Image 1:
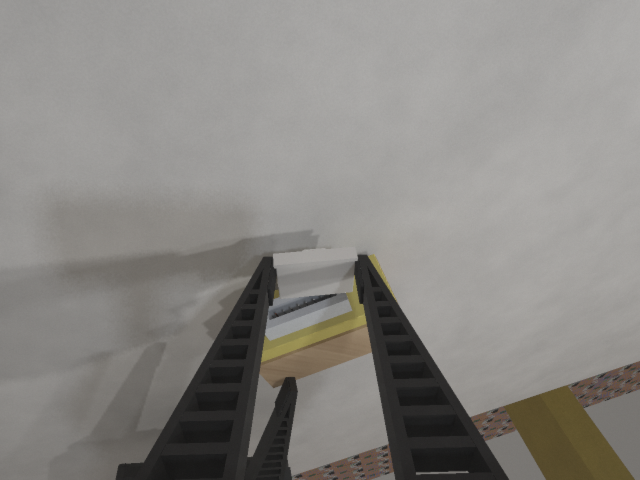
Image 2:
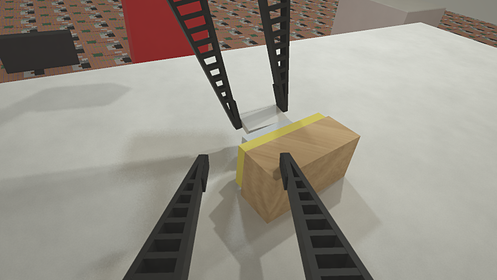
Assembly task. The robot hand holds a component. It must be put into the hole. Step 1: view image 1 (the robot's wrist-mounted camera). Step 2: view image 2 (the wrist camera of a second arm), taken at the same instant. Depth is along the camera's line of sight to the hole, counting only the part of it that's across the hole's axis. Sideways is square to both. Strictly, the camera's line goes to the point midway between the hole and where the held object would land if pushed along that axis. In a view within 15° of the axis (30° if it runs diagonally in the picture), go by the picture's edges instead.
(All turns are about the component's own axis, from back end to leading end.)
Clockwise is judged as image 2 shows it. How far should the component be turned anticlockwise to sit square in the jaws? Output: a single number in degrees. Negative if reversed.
5

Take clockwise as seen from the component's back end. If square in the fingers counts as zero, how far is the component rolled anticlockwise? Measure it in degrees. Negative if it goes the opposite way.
5
